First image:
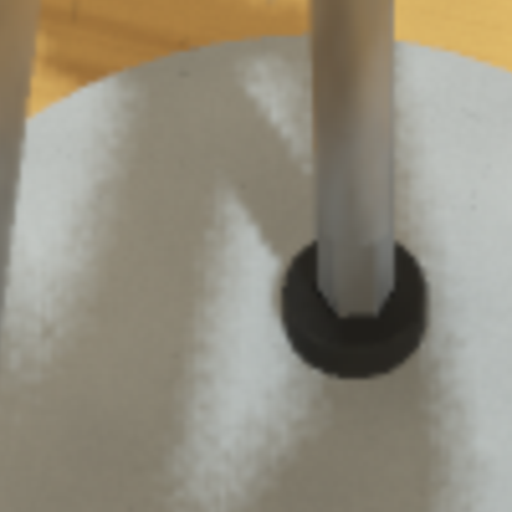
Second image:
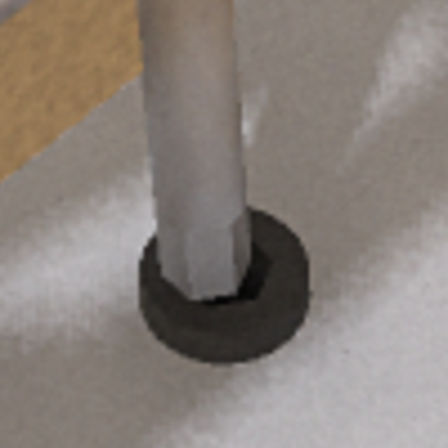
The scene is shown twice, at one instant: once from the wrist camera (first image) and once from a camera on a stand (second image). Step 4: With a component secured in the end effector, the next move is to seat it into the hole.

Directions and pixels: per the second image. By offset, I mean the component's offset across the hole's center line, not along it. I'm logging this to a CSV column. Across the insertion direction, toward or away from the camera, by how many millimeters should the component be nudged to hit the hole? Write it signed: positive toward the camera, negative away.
-1.3
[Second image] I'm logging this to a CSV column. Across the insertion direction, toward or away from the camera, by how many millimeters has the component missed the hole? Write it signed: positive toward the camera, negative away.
1.3
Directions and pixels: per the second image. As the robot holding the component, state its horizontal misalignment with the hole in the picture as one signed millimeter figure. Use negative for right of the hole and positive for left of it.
+1.5 mm
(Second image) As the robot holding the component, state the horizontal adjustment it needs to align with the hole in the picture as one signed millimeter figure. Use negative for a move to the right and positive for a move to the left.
-1.5 mm
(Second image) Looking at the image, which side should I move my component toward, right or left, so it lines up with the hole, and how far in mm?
Right, 1.5 mm
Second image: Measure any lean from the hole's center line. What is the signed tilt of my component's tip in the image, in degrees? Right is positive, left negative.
2.2°
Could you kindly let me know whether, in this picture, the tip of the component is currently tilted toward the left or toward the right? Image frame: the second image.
The tip is tilted toward the right.
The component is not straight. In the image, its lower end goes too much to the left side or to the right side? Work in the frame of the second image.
right
